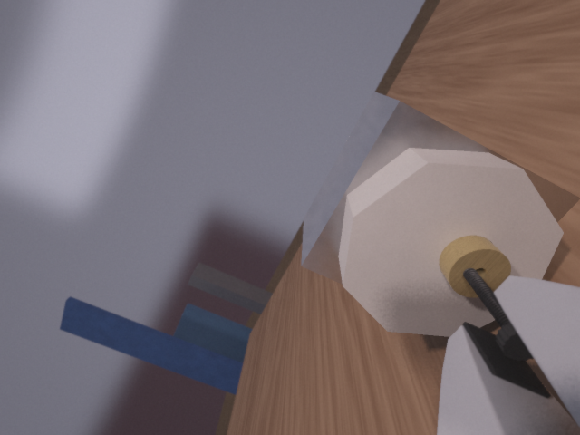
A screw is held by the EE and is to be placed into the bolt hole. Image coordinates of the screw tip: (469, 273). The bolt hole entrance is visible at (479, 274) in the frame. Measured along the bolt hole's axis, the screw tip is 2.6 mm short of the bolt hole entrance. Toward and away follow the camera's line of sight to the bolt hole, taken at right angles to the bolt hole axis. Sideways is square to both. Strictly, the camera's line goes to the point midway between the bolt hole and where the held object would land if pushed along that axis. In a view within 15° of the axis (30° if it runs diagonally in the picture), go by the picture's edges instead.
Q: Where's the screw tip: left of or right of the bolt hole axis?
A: Left

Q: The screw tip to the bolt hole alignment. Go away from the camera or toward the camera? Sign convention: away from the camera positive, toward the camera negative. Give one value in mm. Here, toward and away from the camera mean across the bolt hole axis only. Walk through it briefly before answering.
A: Tip at (469, 273), bolt hole at (479, 274)
Gap along the axis ≈ 2.6 mm
Pushed straight in, it lands at (465, 268)
Its miss has a component of 12.5 px toward the camera
Scale that way ≈ 2.62 px/mm
Offset = 12.5 / 2.62 = 4.8 mm
=> 4.8

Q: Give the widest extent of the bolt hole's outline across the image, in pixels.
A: 16 px

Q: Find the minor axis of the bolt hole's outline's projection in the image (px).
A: 12 px

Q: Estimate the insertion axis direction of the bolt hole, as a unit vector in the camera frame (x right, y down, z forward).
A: [0.07, -0.42, 0.90]

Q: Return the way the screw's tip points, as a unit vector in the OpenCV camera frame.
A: [0.07, -0.42, 0.90]

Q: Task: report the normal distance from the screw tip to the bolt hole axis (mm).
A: 5.2 mm
